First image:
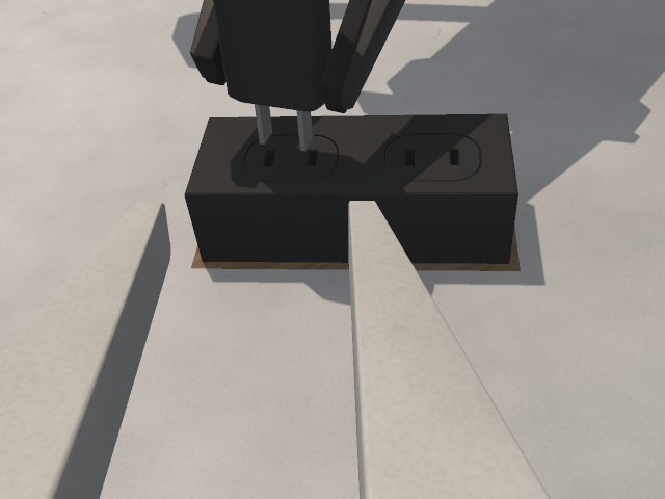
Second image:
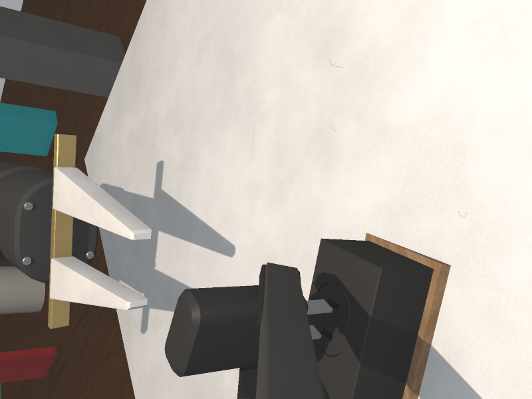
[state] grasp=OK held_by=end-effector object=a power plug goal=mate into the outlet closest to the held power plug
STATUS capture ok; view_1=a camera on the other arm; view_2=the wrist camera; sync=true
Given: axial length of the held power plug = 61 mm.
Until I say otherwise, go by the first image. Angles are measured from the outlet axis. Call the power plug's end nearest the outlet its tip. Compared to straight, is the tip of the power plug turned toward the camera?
Yes
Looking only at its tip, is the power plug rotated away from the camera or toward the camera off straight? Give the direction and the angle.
Toward the camera, 2°
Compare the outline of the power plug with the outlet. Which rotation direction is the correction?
Counterclockwise
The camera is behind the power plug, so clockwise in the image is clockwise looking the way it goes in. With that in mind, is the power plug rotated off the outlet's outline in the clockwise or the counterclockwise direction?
It's rotated off in the clockwise direction.
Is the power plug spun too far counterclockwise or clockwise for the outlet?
Clockwise
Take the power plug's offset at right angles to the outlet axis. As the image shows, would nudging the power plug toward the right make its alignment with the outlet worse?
No
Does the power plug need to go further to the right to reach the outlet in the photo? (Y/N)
Y
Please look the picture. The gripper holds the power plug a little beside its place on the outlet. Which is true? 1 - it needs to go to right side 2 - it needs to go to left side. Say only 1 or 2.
1
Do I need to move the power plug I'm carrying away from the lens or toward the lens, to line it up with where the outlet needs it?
I need to move it toward the lens.
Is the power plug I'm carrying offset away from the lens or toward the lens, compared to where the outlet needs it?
It's offset away from the lens.
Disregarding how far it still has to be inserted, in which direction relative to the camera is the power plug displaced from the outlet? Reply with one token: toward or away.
away
